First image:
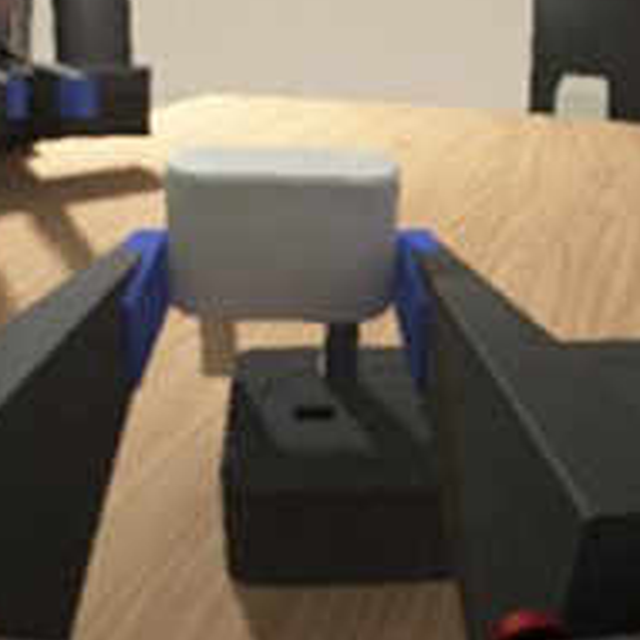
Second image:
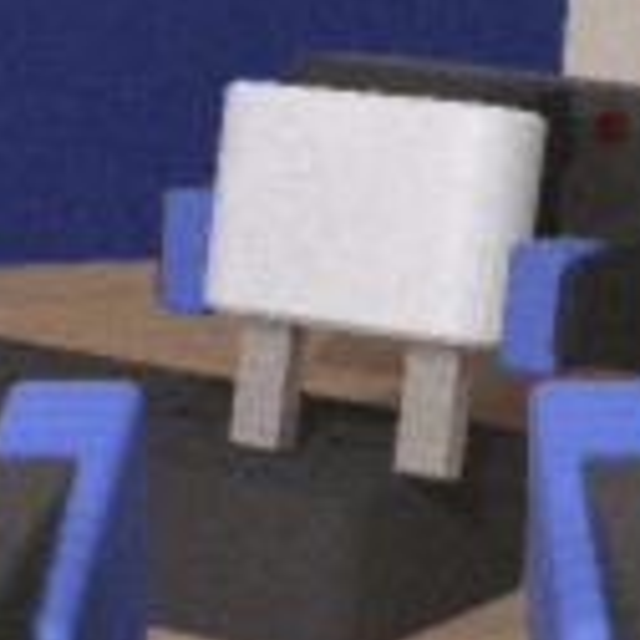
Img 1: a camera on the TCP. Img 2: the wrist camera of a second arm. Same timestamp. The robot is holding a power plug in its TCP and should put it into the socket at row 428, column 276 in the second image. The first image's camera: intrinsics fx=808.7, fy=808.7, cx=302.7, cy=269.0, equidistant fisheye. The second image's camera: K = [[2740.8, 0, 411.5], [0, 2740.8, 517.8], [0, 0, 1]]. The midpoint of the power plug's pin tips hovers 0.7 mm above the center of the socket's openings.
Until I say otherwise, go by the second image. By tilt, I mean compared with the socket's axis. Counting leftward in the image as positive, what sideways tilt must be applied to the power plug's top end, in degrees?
2.5°
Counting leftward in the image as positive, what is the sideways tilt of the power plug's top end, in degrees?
-2.5°
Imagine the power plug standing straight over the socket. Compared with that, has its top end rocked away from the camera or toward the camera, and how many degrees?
Away from the camera, 7.2 degrees.
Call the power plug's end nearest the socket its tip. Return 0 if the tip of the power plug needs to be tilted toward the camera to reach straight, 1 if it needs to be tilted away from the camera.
1
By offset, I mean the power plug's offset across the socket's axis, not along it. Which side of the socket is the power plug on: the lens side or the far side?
the lens side
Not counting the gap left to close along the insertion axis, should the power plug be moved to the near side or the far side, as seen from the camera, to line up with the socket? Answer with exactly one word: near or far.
far
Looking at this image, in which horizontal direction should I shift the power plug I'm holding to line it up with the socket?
To the left.
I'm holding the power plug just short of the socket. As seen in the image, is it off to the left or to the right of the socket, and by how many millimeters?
To the right, 8.1 mm
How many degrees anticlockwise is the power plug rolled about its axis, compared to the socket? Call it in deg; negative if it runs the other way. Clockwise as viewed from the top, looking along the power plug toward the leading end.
-1.3
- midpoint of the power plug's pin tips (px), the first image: [279, 375]
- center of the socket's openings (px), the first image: [378, 412]
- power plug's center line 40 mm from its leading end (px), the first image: [282, 168]
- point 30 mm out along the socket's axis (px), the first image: [384, 243]
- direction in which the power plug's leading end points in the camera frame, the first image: [-0.03, 0.89, 0.45]
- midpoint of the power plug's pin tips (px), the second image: [342, 462]
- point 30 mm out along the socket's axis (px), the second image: [292, 181]
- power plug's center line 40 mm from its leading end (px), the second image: [383, 111]
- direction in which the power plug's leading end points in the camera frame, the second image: [-0.12, 0.99, 0.11]
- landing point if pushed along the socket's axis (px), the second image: [342, 468]
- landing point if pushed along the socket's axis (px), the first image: [279, 378]
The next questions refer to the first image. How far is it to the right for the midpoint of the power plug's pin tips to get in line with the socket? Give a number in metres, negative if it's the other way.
0.0176
